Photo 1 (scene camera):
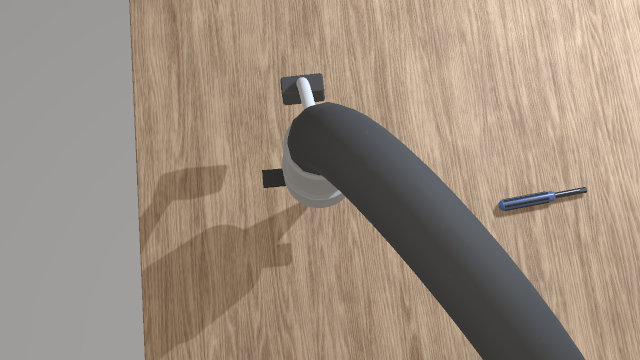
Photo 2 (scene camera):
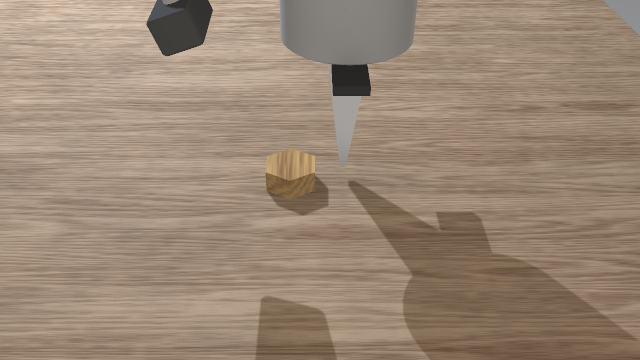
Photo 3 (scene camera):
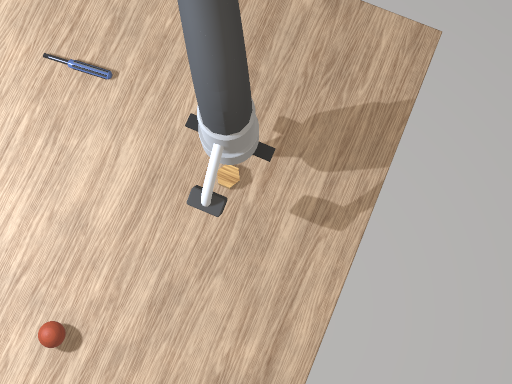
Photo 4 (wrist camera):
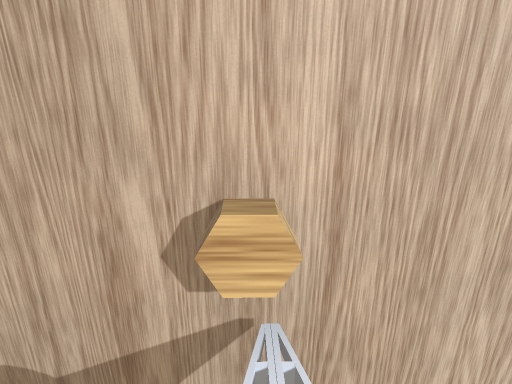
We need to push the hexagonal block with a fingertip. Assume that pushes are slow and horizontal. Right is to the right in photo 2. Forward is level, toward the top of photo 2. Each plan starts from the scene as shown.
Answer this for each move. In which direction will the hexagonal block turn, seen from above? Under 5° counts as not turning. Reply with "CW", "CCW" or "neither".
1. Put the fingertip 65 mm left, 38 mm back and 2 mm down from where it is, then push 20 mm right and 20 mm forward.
neither
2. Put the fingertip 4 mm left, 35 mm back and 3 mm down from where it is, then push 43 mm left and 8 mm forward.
CW
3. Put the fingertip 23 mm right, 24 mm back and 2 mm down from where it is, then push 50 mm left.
CW
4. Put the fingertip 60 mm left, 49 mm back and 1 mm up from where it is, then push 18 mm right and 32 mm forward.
neither
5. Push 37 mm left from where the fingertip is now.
CCW
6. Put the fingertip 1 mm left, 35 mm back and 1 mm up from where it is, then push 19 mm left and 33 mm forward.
CCW
